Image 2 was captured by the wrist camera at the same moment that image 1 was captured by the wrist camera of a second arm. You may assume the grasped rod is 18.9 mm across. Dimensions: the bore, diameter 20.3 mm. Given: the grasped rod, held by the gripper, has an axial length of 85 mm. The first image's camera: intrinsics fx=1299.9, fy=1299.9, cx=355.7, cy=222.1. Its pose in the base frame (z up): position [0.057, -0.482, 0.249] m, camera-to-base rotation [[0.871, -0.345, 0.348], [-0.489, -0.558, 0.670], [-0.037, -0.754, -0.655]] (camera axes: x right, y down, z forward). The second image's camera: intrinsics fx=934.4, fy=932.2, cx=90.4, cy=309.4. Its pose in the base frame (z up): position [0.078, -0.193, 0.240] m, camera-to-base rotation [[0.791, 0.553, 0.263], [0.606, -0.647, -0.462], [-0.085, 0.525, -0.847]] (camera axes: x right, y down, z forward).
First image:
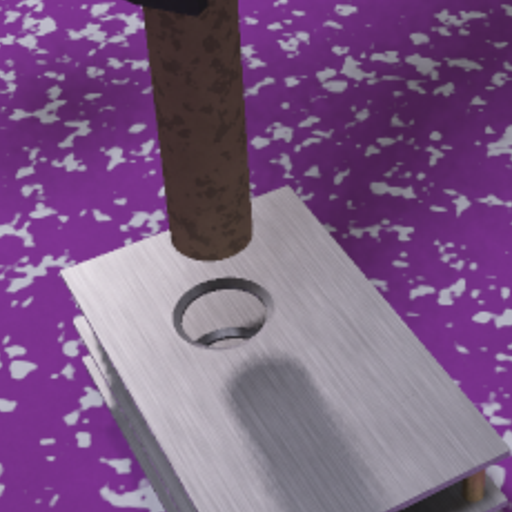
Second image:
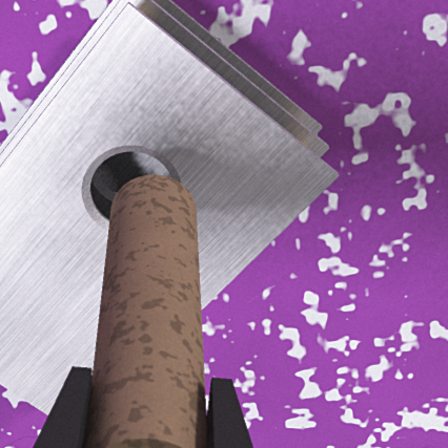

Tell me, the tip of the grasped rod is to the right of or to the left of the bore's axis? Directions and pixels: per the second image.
Right
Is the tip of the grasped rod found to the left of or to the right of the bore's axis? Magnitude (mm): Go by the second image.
5 mm right
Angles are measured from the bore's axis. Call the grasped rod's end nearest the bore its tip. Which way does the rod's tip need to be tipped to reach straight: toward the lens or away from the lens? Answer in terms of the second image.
Away from the lens, by 2°.
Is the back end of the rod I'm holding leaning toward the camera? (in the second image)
No.
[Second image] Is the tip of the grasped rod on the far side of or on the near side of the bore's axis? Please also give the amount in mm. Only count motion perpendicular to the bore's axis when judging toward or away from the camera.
4 mm to the near side
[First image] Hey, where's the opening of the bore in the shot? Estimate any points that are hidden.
(223, 312)
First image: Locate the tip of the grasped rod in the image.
(211, 233)
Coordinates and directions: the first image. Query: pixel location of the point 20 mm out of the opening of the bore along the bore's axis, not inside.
(214, 249)
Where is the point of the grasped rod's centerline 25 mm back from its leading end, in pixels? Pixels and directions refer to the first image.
(203, 147)
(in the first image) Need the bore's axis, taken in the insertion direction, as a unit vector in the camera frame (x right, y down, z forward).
[0.04, 0.75, 0.66]
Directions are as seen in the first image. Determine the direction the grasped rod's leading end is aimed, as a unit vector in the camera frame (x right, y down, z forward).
[0.00, 0.75, 0.66]
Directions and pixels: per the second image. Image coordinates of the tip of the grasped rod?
(153, 213)
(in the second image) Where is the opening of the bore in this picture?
(131, 192)
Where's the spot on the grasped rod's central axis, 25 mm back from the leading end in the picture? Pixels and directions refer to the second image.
(151, 272)
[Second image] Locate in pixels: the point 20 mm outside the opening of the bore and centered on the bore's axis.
(127, 230)
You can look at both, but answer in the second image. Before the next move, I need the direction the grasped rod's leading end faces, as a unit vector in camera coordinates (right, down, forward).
[0.07, -0.56, 0.83]
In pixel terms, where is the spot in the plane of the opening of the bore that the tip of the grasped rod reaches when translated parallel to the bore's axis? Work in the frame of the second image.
(155, 178)
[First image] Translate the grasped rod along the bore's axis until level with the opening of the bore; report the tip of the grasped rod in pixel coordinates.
(220, 293)
